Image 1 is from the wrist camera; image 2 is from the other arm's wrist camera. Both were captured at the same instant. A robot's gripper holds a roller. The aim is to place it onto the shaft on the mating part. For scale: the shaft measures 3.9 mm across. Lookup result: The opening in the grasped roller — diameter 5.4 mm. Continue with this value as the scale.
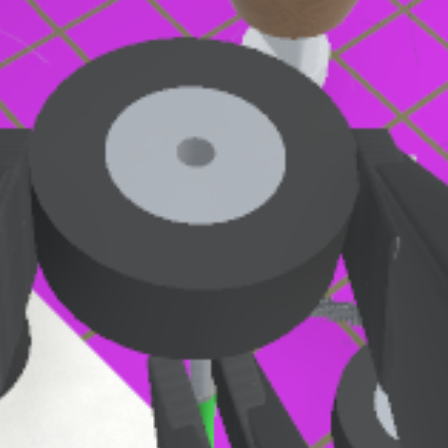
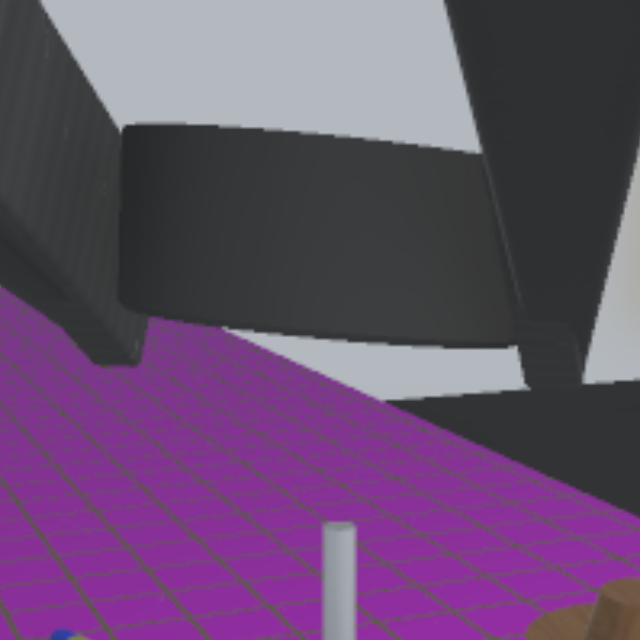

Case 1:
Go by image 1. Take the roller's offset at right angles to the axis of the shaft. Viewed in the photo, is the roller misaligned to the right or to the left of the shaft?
Left
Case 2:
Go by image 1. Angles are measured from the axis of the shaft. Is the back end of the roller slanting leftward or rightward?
It slants rightward.
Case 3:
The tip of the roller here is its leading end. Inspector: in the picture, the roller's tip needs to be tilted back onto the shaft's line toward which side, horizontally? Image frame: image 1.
Right
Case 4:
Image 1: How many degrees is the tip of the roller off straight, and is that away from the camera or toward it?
6°, toward the camera
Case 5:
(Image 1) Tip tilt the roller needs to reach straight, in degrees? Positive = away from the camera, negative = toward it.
+6°
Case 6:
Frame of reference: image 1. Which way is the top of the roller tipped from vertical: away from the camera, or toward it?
away
